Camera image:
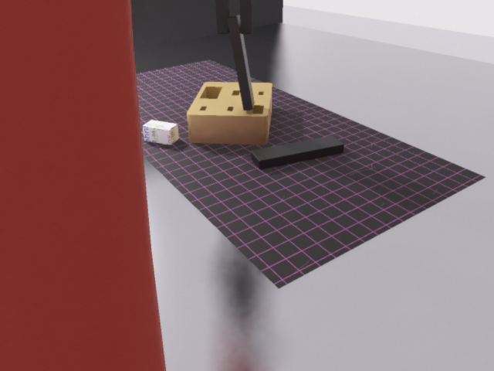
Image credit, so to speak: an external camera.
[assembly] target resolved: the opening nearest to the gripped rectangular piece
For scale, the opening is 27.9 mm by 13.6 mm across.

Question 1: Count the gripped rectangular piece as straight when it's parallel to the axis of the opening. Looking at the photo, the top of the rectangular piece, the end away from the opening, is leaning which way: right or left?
left

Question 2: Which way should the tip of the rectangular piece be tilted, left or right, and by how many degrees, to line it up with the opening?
Left, 9 degrees

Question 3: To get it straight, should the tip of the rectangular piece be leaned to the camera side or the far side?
Lean it 6° to the far side.

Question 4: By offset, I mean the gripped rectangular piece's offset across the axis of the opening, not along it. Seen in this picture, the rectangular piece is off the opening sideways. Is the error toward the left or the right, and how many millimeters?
Toward the left, 10.1 mm

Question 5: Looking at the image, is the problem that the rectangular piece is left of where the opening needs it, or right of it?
It's left of it.
